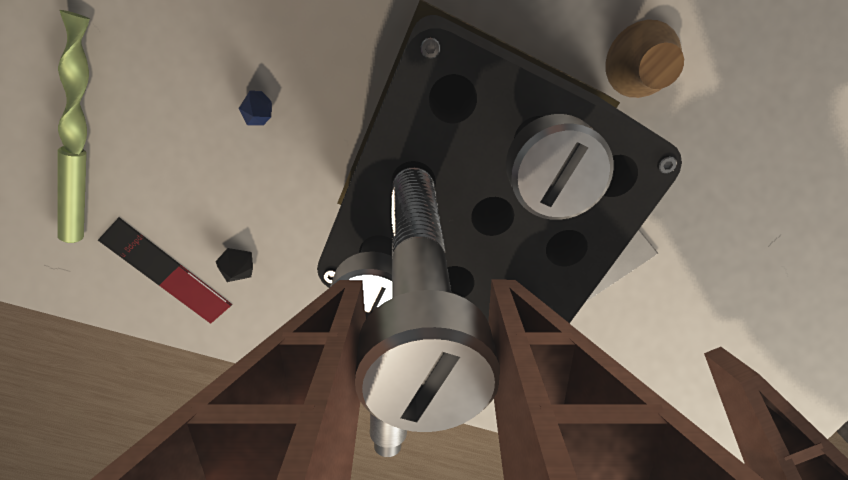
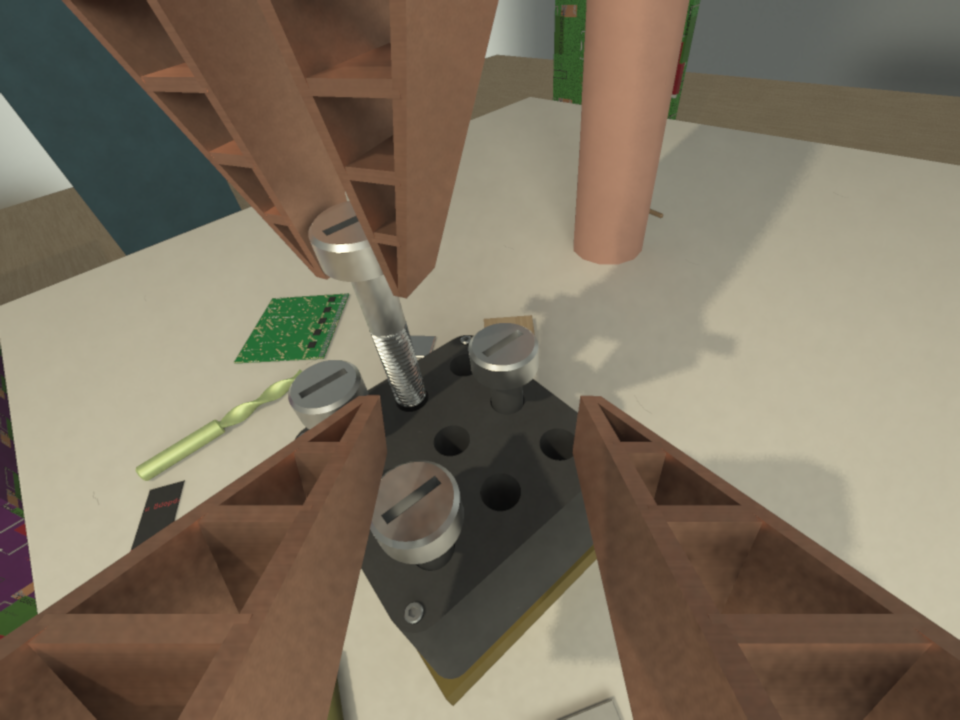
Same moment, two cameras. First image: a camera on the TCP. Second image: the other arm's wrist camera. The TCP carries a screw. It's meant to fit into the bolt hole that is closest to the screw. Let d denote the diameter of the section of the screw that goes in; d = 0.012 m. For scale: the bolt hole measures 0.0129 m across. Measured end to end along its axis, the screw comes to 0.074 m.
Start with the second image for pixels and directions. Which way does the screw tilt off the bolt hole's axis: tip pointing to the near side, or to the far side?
far side
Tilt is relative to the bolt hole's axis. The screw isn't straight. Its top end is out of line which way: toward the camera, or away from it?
toward
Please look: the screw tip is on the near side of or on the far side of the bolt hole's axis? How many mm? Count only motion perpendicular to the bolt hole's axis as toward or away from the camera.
0 mm
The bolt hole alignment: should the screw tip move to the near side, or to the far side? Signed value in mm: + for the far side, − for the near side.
0
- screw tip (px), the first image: [413, 185]
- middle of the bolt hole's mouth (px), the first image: [413, 182]
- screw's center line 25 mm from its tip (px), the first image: [416, 229]
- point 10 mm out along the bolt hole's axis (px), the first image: [412, 195]
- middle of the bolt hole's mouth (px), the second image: [412, 398]
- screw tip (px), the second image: [410, 394]
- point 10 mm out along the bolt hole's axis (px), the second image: [406, 381]
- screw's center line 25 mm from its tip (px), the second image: [396, 351]
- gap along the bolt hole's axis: 3 mm
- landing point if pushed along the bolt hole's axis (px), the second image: [412, 398]
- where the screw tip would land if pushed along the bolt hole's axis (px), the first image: [413, 182]
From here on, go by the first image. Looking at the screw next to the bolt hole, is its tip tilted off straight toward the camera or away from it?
Its tip is tilted off toward the camera.
